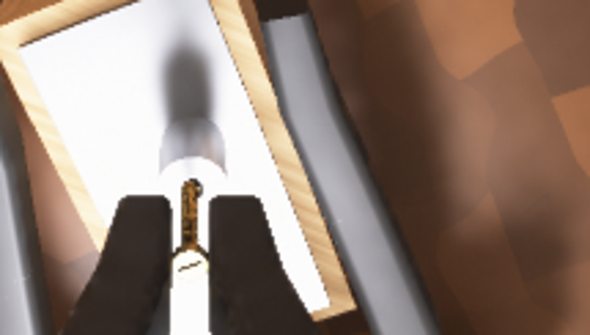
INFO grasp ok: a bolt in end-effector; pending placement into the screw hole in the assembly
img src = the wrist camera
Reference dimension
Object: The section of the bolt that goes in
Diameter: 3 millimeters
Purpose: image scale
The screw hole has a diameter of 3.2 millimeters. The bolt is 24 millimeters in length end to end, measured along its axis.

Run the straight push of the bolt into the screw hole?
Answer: Yes. It's lined up and straight, so push it straight in.
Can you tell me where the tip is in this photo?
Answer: (190,188)
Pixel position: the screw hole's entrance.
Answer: (192,189)
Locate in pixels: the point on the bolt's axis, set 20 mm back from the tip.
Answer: (190,250)
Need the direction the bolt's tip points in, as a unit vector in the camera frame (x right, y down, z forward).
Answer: [0.00, -0.54, 0.84]
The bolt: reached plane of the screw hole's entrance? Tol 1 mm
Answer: Yes
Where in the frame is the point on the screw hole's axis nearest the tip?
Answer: (192,189)
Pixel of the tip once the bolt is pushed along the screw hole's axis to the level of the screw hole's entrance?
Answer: (190,187)
